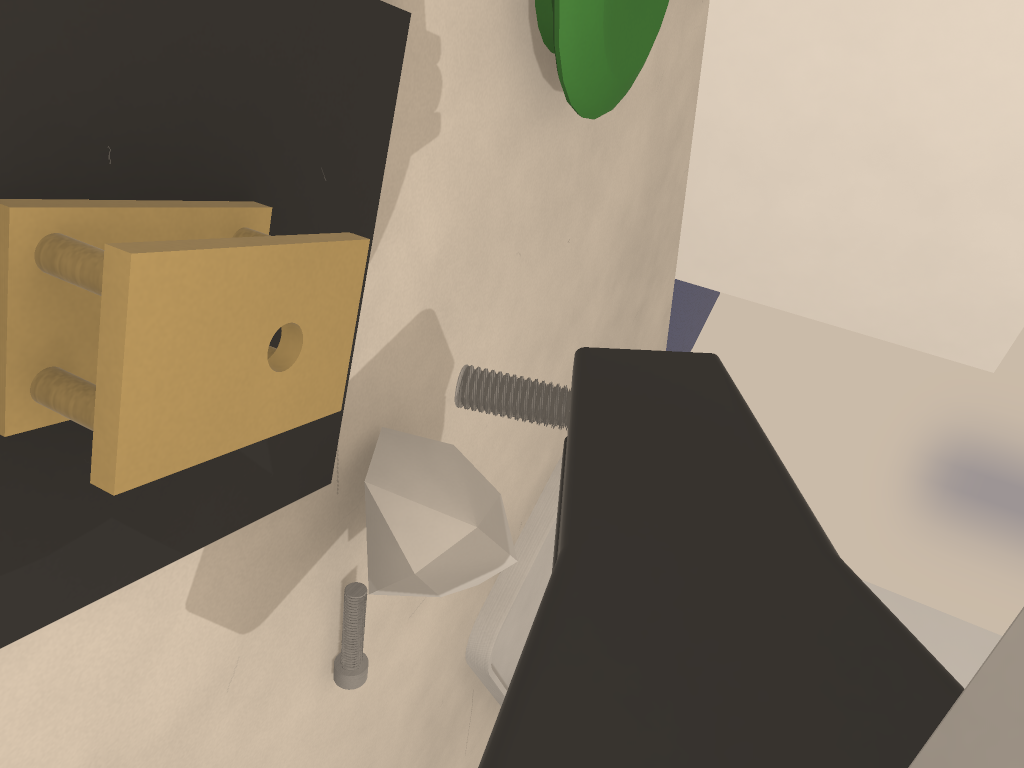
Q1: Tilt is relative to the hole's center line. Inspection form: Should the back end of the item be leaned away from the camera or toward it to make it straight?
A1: The back end should be leaned 11° toward the camera.
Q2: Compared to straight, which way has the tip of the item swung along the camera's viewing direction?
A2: Toward the camera
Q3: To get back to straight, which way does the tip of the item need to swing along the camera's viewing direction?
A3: Away from the camera
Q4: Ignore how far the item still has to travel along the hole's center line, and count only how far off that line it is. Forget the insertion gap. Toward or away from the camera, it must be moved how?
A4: Toward the camera
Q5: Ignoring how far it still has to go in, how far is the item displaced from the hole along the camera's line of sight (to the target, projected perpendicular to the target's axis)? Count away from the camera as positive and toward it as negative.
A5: +4 mm
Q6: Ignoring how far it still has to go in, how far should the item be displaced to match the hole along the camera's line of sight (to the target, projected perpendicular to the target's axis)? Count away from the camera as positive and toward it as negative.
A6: -4 mm
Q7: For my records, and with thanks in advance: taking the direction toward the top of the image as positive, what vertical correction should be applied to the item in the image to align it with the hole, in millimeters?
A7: -4 mm
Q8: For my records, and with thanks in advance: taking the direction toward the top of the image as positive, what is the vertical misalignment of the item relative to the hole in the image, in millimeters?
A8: +4 mm
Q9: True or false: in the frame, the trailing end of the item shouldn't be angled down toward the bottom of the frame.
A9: False
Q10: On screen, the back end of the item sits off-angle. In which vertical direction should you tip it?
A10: Down
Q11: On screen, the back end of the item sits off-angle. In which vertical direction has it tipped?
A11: Up
